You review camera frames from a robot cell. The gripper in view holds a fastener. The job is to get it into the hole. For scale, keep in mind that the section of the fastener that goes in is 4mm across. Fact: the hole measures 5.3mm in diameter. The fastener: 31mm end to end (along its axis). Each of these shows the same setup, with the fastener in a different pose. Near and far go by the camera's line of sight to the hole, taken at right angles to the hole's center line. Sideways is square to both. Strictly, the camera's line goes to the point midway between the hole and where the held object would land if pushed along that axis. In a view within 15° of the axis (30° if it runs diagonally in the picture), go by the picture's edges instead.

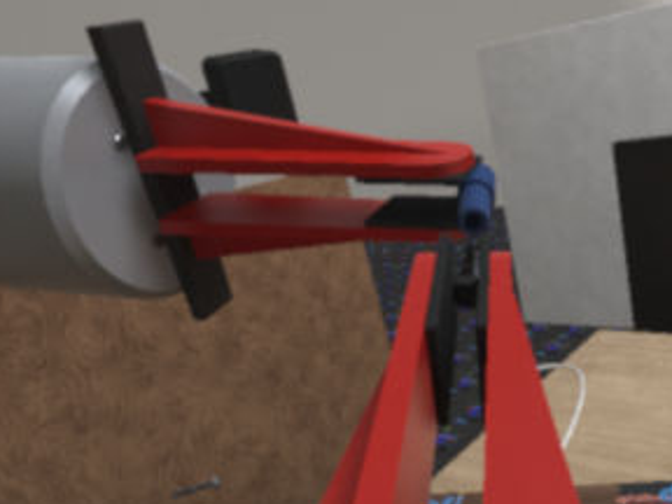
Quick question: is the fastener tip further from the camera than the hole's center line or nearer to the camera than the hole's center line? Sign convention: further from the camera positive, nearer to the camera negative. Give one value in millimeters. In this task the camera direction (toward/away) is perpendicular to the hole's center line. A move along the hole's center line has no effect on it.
1.1
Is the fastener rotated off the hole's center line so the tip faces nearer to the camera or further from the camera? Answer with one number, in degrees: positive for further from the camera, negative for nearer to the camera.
6
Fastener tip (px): [473, 249]
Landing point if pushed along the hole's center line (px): [475, 226]

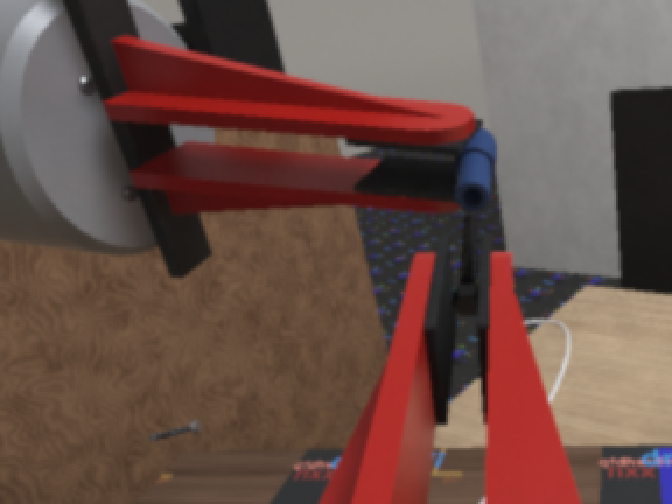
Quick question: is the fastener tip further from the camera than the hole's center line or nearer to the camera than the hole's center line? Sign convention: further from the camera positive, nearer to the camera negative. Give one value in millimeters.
1.9
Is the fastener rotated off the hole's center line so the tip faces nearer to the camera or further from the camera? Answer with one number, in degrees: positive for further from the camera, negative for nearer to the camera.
-10
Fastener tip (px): [471, 219]
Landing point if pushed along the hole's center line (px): [472, 203]

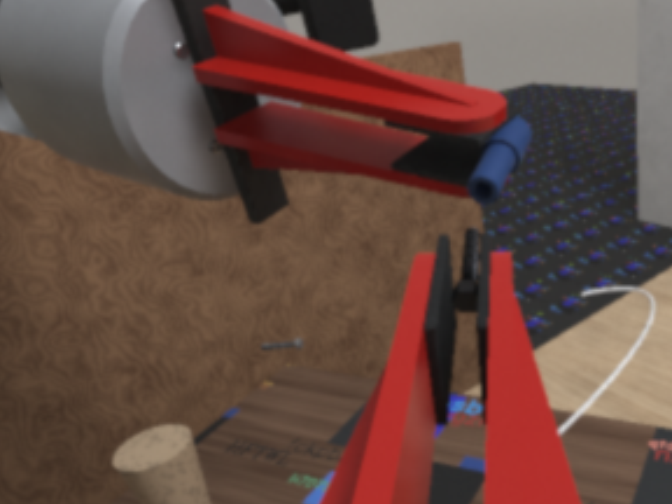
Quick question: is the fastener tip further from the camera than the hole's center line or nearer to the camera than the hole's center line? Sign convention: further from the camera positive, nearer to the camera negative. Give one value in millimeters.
2.6
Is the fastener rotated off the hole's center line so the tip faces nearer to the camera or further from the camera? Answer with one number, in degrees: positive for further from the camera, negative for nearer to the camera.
11
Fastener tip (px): [472, 233]
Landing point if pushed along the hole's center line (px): [487, 203]

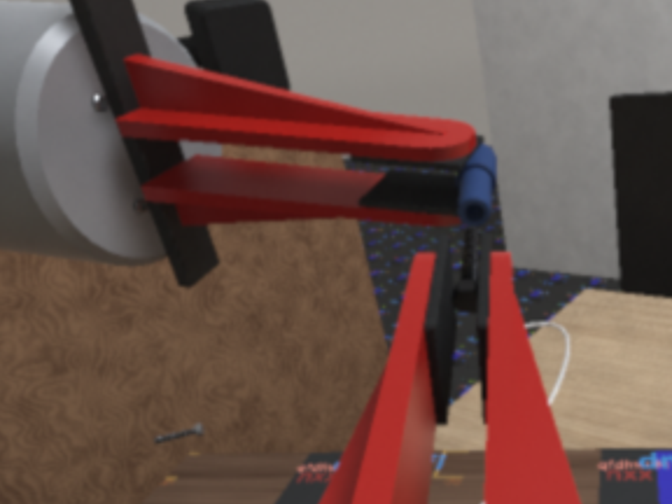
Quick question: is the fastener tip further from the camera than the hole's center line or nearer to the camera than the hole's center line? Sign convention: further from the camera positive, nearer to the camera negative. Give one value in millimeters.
0.0
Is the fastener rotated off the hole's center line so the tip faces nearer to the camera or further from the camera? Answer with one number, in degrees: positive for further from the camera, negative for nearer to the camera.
0
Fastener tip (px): [472, 233]
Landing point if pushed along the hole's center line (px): [474, 213]
